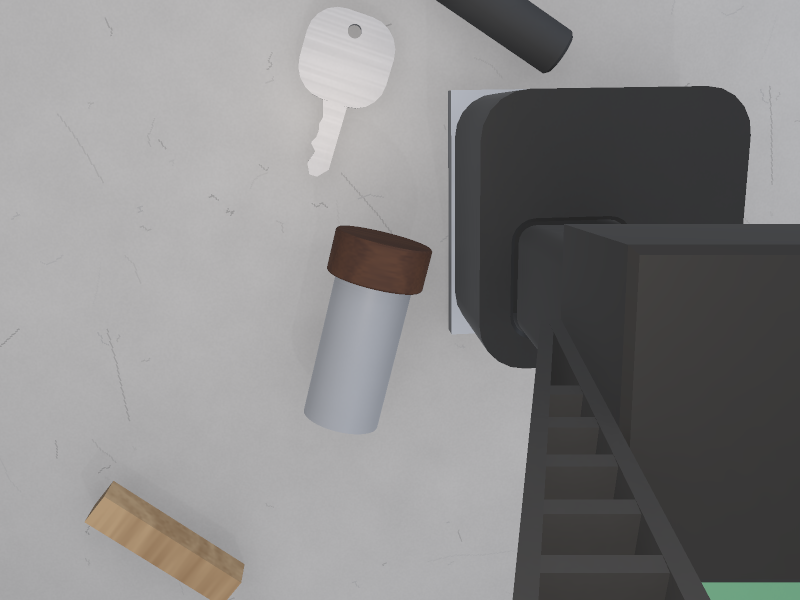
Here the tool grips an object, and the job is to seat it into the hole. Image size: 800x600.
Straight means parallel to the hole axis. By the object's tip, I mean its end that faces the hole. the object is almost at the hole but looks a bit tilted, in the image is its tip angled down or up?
its tip is angled down.
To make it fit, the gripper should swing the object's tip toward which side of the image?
Left
